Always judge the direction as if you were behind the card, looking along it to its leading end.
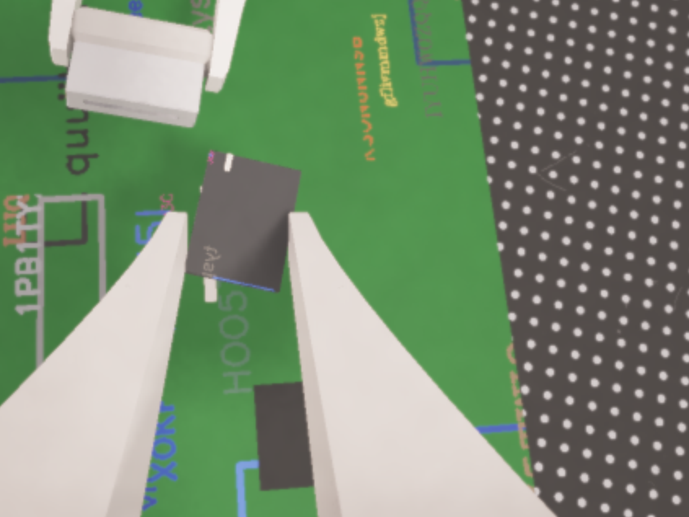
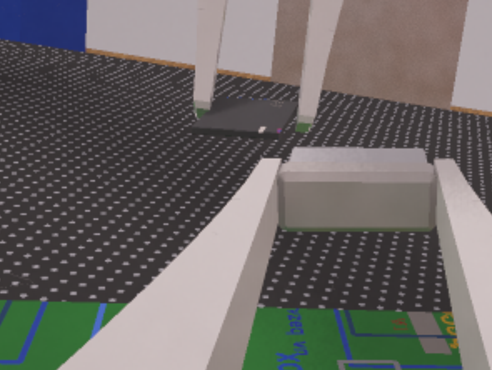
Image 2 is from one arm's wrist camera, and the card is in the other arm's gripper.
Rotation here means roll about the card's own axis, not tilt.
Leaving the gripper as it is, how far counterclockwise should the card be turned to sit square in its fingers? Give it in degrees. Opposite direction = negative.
8
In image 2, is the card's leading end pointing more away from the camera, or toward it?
toward
